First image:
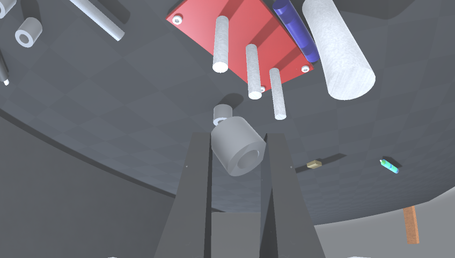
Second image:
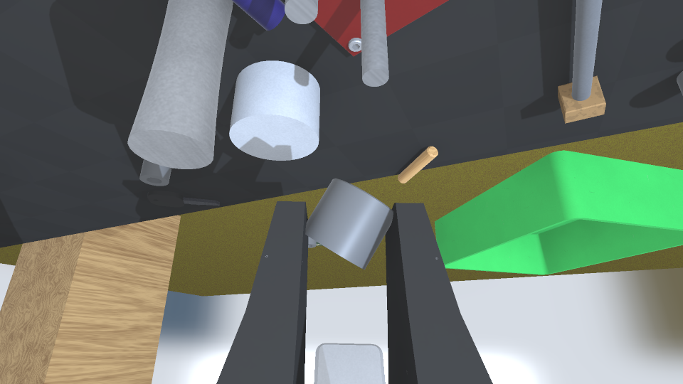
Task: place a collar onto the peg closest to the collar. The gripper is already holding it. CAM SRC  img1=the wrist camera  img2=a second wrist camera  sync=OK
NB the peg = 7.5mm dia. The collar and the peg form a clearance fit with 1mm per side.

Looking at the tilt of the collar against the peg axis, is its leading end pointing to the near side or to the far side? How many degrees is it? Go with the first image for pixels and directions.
16° to the far side
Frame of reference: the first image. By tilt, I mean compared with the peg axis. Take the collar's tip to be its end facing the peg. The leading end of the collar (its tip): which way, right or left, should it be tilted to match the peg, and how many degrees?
Right, 30°
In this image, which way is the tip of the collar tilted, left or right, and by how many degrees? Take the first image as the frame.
Left, 30 degrees
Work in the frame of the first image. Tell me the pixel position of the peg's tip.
(220, 67)
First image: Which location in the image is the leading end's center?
(227, 133)
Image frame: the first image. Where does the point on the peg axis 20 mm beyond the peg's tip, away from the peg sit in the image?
(219, 100)
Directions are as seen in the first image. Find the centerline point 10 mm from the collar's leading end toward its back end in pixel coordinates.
(241, 150)
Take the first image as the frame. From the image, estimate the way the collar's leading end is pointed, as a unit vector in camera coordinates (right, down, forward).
[-0.50, -0.62, 0.61]
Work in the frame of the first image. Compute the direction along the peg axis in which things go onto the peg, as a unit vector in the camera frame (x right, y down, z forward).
[0.01, -0.87, 0.49]
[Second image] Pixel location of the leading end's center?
(364, 197)
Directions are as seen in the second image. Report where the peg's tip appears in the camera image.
(375, 78)
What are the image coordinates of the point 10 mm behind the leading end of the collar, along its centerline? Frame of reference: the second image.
(343, 232)
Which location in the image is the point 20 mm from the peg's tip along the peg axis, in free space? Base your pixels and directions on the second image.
(378, 140)
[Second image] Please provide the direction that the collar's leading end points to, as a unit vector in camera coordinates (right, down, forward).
[0.51, -0.85, 0.10]
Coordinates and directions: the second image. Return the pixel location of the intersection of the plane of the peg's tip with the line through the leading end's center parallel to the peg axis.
(361, 77)
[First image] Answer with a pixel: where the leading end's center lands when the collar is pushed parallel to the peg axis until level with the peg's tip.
(228, 67)
